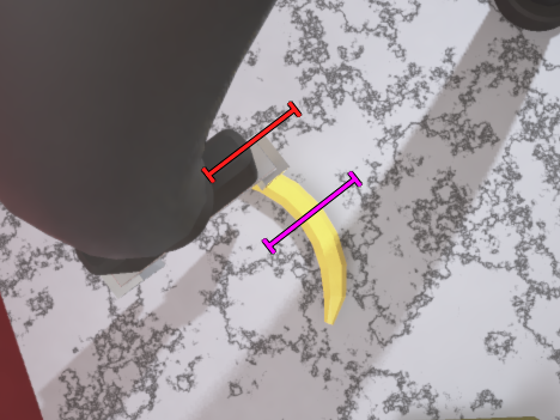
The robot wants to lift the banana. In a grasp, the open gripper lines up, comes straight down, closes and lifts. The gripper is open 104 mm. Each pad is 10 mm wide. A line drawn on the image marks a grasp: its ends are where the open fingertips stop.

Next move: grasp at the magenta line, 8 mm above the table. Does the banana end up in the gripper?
Yes
